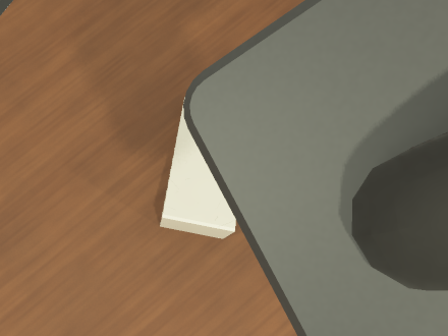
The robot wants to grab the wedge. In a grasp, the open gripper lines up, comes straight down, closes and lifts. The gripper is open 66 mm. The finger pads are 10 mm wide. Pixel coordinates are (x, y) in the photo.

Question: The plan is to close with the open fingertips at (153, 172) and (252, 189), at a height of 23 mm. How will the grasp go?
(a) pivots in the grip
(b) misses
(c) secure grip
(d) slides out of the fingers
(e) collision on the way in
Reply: c
